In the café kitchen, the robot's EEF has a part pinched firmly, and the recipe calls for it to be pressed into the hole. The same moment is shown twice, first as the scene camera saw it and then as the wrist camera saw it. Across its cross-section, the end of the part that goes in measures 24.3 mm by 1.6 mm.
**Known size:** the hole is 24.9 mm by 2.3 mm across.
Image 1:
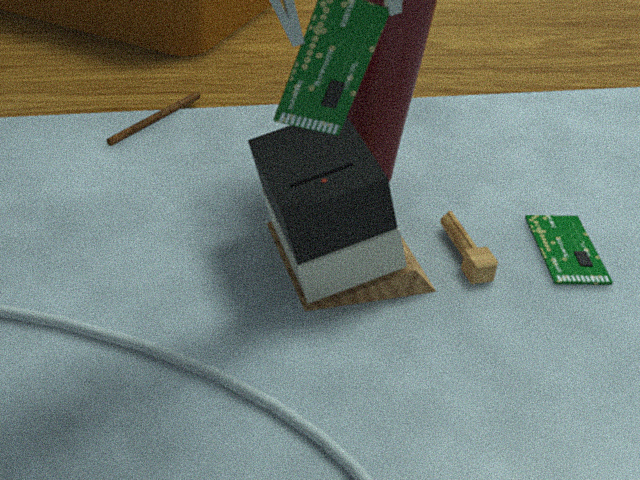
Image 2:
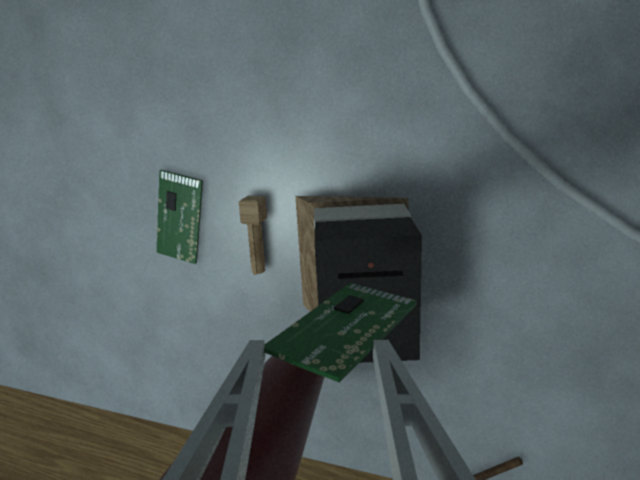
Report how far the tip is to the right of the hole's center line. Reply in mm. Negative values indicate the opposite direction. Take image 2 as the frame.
2

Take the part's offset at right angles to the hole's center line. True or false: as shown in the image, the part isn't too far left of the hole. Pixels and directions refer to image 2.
True

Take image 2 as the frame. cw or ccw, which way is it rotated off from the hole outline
cw

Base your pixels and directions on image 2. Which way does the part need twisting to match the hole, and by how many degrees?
Counterclockwise, 3°

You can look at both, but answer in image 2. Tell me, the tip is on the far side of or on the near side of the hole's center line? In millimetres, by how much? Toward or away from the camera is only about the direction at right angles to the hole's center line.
3 mm to the near side

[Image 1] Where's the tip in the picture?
(306, 127)

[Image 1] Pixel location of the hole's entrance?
(321, 175)

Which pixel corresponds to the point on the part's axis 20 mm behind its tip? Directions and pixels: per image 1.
(326, 76)

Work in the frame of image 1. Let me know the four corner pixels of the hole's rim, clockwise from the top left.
(288, 185), (351, 162), (353, 165), (289, 188)

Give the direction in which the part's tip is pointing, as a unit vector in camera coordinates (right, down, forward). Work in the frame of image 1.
[-0.35, 0.80, 0.49]

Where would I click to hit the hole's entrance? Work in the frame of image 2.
(371, 274)

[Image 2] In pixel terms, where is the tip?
(382, 293)

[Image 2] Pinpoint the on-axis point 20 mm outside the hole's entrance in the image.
(376, 297)

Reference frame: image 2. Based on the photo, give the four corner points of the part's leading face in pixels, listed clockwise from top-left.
(350, 282), (417, 300), (416, 304), (350, 286)

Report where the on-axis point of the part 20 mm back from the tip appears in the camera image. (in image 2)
(352, 318)

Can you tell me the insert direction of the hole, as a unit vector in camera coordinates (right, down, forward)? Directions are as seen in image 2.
[0.00, -0.33, 0.94]

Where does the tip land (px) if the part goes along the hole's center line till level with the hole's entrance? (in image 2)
(374, 266)

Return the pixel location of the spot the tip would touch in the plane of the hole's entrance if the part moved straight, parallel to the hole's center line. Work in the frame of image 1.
(320, 181)
